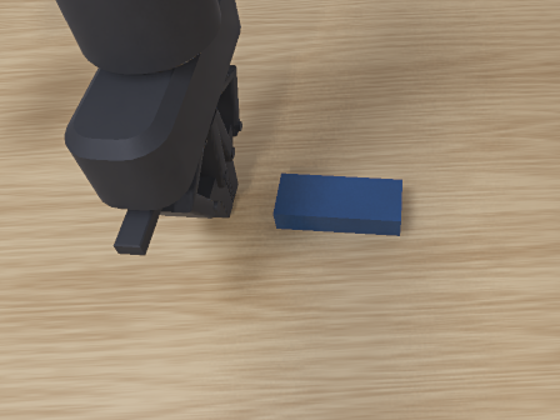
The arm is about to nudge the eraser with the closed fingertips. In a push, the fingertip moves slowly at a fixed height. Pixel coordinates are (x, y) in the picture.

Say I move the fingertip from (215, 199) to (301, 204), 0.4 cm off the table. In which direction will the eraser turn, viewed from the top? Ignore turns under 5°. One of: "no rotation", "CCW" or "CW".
no rotation

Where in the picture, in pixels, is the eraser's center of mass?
(339, 204)

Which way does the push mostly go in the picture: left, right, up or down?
right
